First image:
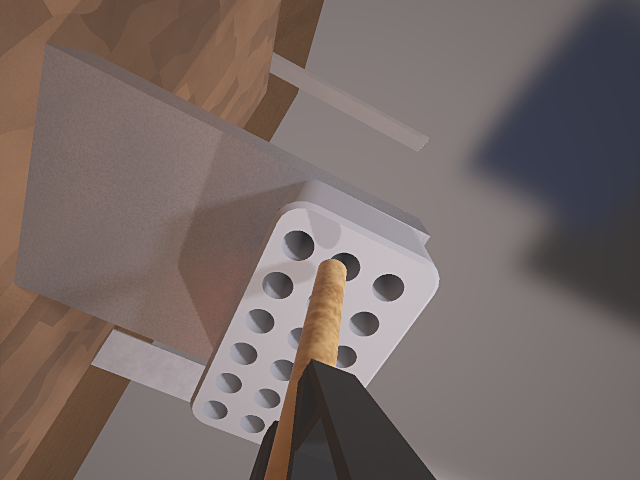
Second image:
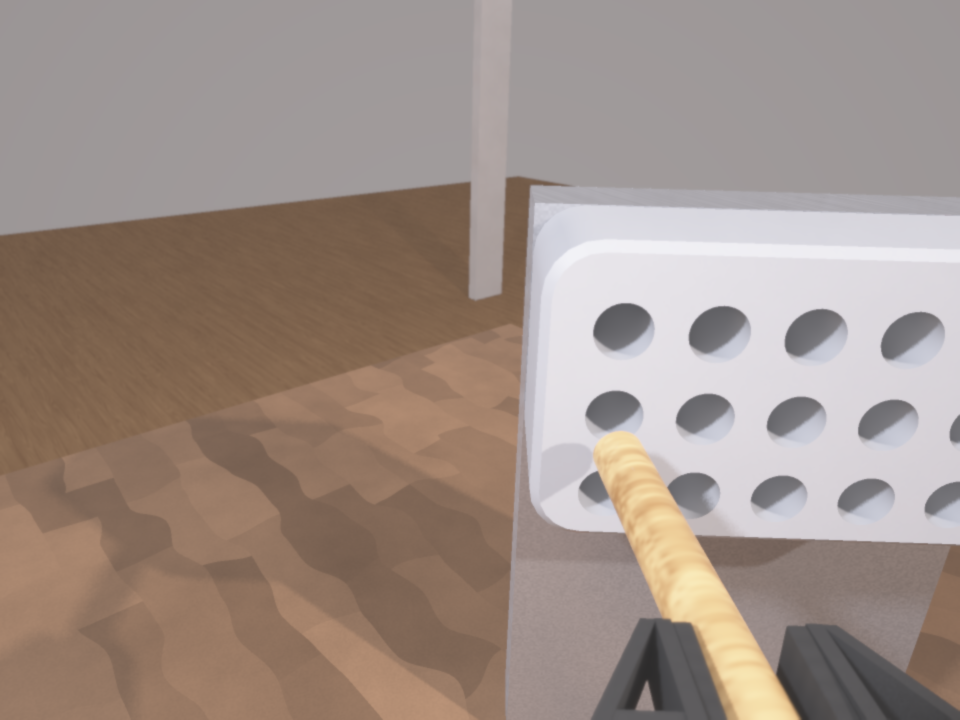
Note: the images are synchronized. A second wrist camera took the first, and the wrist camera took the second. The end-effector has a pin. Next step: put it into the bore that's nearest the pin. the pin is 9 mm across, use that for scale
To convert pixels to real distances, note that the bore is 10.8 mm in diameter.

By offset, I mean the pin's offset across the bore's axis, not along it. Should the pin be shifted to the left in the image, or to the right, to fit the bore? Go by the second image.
It should be shifted to the right.
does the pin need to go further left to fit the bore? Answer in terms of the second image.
no
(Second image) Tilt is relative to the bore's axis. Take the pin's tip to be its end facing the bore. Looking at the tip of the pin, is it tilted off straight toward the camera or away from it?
Toward
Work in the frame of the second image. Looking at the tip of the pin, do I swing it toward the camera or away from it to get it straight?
Away
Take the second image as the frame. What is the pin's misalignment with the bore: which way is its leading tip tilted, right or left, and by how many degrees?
Left, 6 degrees
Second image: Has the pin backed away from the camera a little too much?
Yes
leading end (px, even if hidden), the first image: (332, 269)
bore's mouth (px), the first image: (343, 267)
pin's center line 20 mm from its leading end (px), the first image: (324, 311)
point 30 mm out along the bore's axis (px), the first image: (343, 323)
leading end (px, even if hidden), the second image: (616, 449)
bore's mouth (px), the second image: (614, 416)
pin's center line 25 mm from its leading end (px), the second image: (661, 538)
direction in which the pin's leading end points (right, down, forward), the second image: [-0.09, -0.41, 0.91]
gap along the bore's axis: 5.0 mm
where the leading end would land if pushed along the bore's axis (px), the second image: (611, 435)
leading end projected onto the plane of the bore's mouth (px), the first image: (333, 262)
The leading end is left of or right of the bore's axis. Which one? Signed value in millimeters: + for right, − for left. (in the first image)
-3.7
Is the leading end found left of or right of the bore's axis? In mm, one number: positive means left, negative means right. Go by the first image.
3.7
